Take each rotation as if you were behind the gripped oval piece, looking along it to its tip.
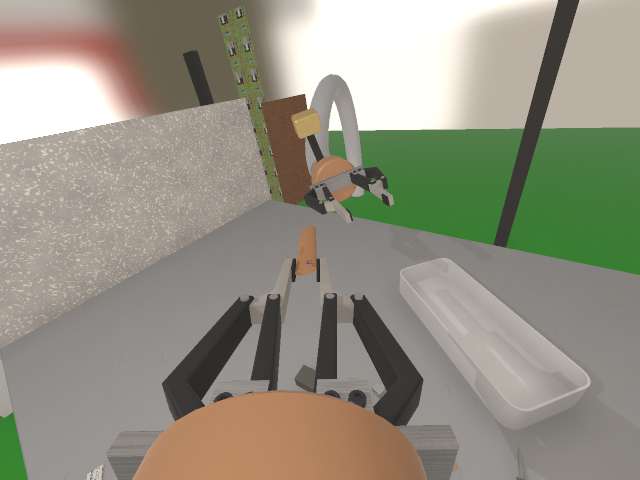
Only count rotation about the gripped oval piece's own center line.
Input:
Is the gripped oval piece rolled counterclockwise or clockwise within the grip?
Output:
counterclockwise
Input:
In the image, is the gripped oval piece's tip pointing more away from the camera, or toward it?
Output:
away
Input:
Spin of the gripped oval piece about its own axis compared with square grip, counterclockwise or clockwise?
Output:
counterclockwise
